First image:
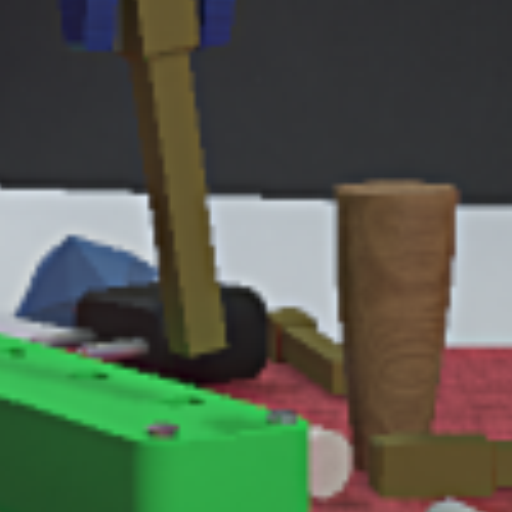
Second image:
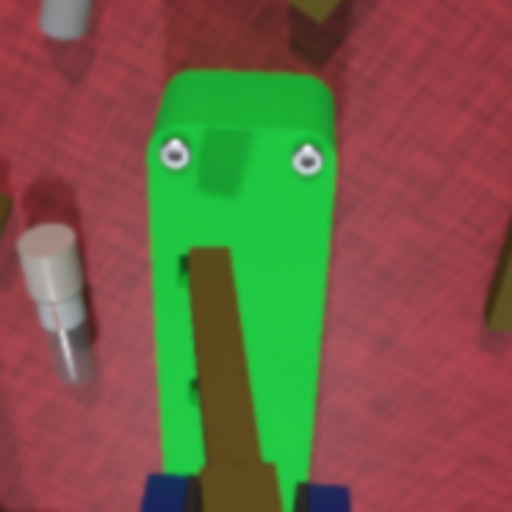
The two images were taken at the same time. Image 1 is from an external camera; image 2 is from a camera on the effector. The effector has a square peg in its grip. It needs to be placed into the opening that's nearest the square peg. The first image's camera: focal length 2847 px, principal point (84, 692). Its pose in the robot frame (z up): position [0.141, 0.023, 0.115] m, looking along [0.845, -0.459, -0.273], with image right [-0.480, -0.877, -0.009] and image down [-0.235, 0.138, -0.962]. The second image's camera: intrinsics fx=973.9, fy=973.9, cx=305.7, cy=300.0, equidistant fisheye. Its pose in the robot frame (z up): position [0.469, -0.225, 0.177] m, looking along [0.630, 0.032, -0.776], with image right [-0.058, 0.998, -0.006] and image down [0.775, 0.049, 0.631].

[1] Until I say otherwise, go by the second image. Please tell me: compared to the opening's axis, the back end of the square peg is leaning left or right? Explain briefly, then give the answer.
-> Leading end at (208, 263)
50 mm back along its center line: (233, 470)
If it were straight, that would be at (181, 469)
The difference has a component of 52.5 px right
At about 6.84 px/mm, that's 52.5 / 6.84 = 7.7 mm
Its back end leans asin(7.7 / 50) = 9° that way, so its leading end points left
So: Right

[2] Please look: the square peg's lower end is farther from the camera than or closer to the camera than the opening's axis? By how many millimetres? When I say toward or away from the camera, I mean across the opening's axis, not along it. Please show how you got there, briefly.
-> The second image: leading end at (208, 263), opening at (199, 272)
The first image: leading end at (198, 348), opening at (180, 400)
Let g be the gap along the axis, d the offset away from the second image's camera, and s the offset to the right in the second image
s ≈ 1.6 mm
In the second image it looks -2.0 mm out along the axis: 0.62 g + 0.79 d - 0.01 s = -2.0
In the first image it looks 9.3 mm out along the axis: 0.98 g + 0.16 d - 0.07 s = 9.3
Solving: g = 11.5 mm, d = -11.5 mm
So: Closer, 11.5 mm

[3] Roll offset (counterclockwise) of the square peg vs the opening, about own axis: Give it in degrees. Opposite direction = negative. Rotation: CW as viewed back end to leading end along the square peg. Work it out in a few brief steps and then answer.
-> Across its leading end, its midline runs from (187, 263) to (229, 262)
Matched to the opening, that would run from (187, 264) to (229, 262)
So it's rolled about 2° clockwise
So: -2

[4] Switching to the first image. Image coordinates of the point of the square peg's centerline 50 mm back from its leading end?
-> (160, 68)

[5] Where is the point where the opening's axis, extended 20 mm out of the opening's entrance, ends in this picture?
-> (180, 292)

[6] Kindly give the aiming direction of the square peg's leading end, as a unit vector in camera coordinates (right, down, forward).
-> [0.15, 0.93, 0.34]

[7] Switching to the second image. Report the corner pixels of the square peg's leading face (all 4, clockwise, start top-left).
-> (188, 247), (230, 246), (228, 279), (187, 280)

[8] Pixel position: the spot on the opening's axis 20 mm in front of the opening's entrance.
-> (189, 338)

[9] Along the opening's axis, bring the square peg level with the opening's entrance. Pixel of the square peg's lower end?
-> (213, 228)

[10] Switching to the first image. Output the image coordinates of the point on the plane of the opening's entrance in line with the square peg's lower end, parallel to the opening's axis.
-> (198, 411)
